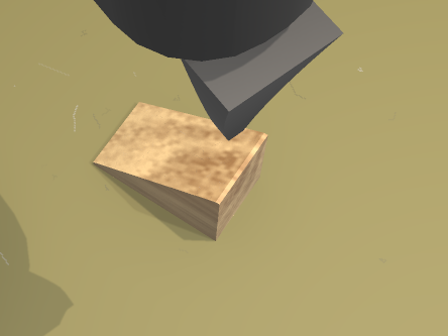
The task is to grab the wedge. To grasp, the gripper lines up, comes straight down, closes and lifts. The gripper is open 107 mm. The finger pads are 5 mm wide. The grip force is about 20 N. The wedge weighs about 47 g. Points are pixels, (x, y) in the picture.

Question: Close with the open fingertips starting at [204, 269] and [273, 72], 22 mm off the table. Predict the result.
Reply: It's held firmly, and lifts cleanly.
